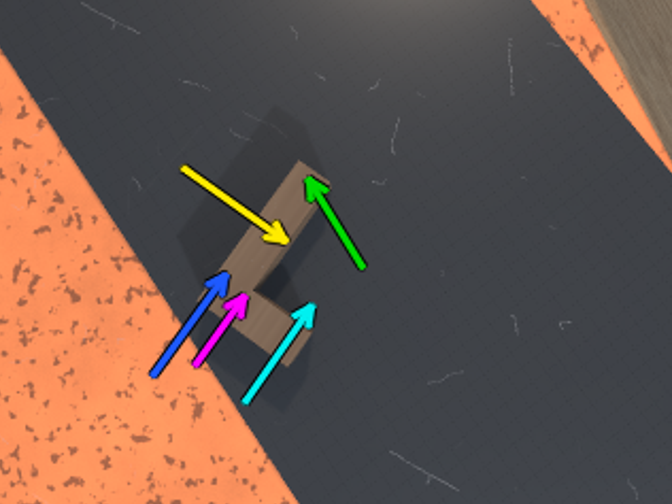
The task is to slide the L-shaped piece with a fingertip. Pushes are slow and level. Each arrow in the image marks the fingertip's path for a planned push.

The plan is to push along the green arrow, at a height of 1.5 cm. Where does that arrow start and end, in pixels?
From (362, 266) to (309, 180)

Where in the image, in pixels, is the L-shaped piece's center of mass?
(268, 266)

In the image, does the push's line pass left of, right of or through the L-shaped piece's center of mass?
Right of it

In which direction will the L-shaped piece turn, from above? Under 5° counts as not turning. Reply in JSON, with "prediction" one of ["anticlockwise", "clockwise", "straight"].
{"prediction": "anticlockwise"}
